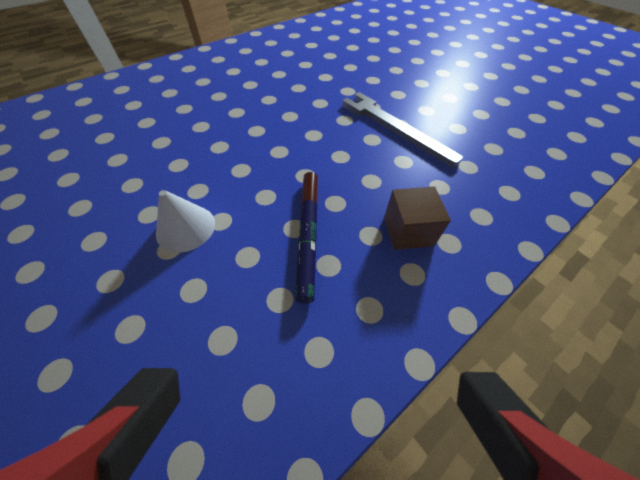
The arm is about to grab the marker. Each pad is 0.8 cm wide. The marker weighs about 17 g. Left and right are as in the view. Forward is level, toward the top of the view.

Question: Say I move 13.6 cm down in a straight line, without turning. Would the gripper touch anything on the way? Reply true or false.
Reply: true
